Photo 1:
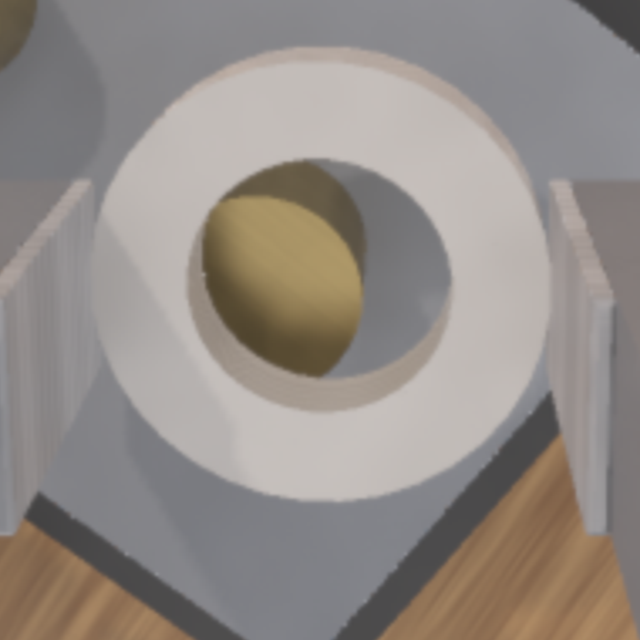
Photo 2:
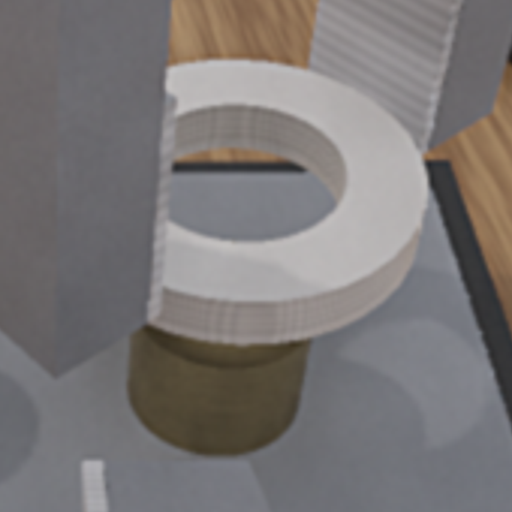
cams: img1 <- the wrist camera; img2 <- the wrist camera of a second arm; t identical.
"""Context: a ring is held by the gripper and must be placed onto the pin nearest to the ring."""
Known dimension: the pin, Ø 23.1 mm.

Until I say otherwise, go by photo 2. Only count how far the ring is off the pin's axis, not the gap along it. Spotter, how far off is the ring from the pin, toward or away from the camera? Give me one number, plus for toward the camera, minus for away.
-10 mm

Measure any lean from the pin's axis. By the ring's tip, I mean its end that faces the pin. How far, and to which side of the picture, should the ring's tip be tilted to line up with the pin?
2° to the left

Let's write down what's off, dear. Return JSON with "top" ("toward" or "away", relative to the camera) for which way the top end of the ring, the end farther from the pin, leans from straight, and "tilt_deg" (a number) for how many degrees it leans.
{"top": "toward", "tilt_deg": 2}

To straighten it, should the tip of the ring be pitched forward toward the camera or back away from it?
The tip should be pitched forward toward the camera.

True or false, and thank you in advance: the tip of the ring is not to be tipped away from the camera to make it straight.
True
